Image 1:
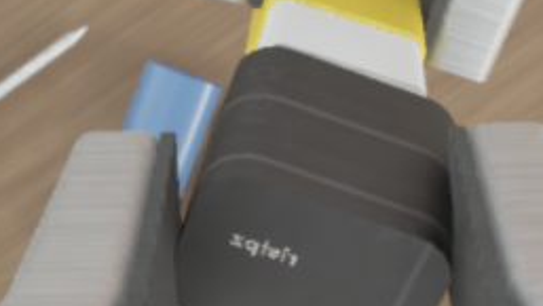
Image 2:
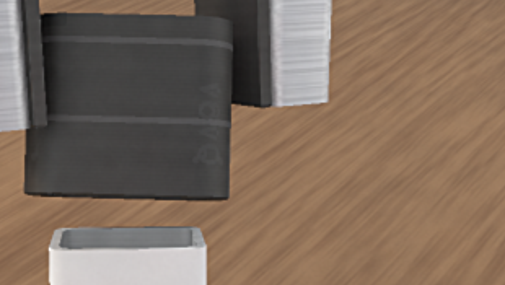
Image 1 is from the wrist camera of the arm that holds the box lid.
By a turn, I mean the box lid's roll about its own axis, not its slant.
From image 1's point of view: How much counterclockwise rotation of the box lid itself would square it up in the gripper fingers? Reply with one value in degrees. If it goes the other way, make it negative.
+20.0
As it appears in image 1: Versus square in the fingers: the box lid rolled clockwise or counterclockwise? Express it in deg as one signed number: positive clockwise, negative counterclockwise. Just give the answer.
+20.0
